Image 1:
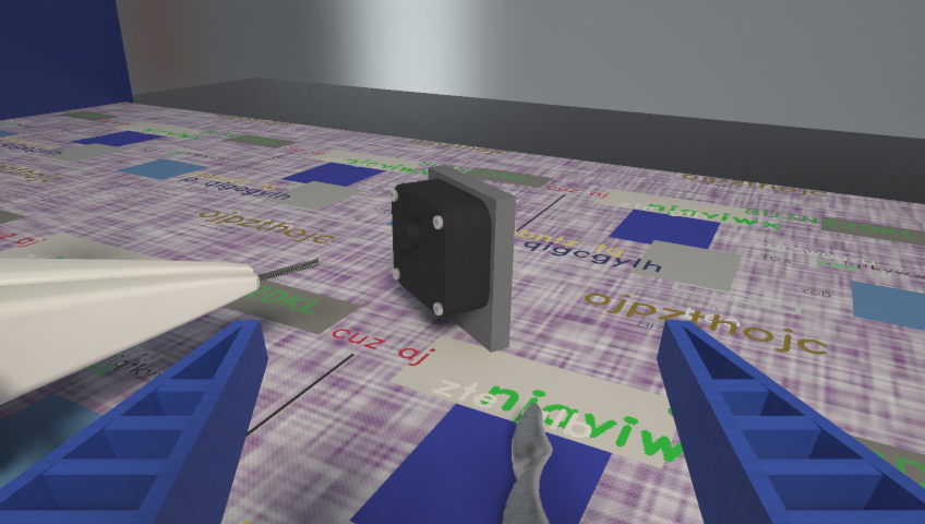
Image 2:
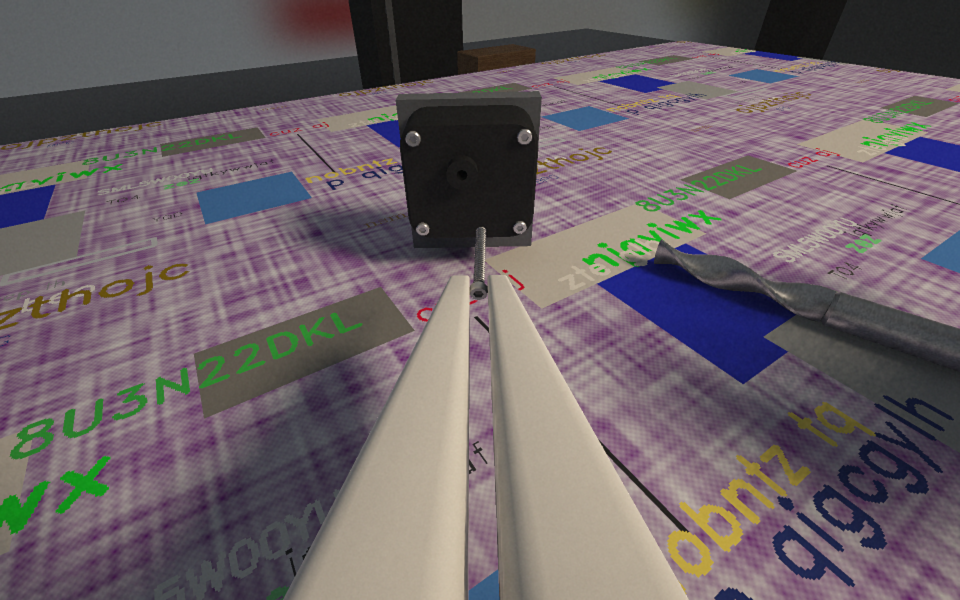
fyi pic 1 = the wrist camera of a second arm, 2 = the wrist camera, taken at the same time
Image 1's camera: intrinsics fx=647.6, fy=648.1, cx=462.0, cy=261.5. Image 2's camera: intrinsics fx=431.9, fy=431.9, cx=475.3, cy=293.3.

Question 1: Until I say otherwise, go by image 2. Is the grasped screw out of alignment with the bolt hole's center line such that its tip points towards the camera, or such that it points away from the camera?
towards
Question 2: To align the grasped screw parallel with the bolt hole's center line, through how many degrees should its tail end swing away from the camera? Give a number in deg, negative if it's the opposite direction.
-6
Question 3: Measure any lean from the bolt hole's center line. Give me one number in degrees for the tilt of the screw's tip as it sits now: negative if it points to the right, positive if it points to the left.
-2°
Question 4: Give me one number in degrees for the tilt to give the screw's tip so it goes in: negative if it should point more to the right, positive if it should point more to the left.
+2°
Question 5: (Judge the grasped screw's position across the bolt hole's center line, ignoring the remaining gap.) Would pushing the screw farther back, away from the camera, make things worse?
Yes
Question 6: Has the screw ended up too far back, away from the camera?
Yes
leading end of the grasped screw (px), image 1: (319, 261)
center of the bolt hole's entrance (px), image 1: (403, 236)
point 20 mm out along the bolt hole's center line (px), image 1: (357, 244)
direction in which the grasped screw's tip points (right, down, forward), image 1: [0.88, -0.26, 0.40]
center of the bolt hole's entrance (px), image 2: (461, 175)
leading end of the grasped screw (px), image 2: (481, 230)
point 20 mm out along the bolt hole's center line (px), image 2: (460, 199)
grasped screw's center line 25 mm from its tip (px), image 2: (478, 288)
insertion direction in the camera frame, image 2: [-0.01, -0.62, 0.79]
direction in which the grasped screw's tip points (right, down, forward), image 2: [0.03, -0.69, 0.72]
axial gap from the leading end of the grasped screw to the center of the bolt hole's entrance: 37.9 mm
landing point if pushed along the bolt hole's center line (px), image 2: (479, 178)
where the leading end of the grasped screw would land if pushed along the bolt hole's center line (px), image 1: (410, 244)
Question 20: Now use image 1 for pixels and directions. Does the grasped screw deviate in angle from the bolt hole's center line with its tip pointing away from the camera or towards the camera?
towards
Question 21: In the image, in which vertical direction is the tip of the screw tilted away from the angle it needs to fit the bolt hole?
Up
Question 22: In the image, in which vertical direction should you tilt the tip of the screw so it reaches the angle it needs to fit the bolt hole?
Down
